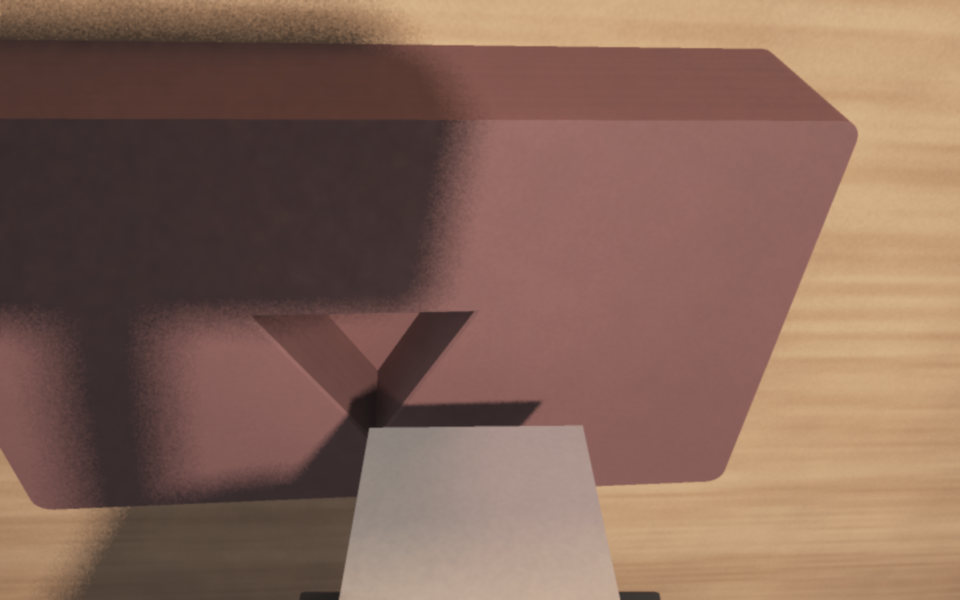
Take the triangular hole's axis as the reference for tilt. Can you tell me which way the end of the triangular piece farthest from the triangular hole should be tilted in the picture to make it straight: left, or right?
Right
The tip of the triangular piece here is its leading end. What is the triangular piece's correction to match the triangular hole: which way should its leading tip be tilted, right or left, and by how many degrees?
Left, 4 degrees
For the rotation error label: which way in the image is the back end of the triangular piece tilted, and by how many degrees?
Left, 4°
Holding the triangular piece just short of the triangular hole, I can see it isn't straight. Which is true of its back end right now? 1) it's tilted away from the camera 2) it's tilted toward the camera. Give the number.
2
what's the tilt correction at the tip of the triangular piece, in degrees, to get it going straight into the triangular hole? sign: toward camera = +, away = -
+8°
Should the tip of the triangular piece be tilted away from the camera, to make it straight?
No
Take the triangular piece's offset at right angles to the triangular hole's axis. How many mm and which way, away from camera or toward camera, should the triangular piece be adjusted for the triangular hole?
12.2 mm toward the camera.
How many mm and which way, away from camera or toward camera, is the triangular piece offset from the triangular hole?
12.2 mm away from the camera.
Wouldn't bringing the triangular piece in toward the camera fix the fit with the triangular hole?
Yes
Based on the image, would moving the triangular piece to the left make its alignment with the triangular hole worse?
No
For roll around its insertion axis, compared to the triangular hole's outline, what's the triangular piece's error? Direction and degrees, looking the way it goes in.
Counterclockwise 2°
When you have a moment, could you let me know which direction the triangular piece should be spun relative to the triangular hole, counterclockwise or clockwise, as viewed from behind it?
Clockwise
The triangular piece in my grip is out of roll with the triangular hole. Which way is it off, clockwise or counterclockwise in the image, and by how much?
Counterclockwise, by 2°.
